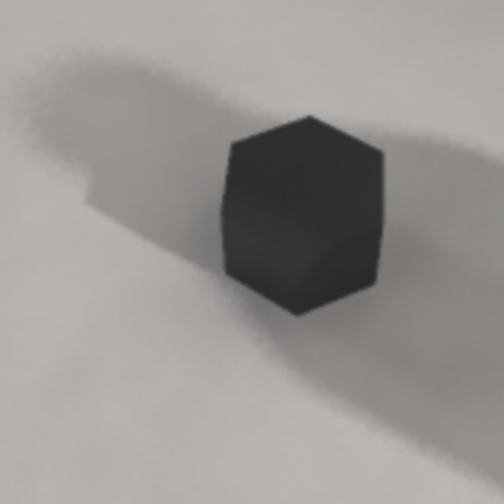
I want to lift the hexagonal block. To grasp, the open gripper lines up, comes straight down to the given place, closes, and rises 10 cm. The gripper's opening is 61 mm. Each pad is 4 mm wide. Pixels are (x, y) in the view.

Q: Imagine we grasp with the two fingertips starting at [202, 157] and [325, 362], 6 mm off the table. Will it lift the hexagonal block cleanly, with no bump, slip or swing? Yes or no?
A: Yes
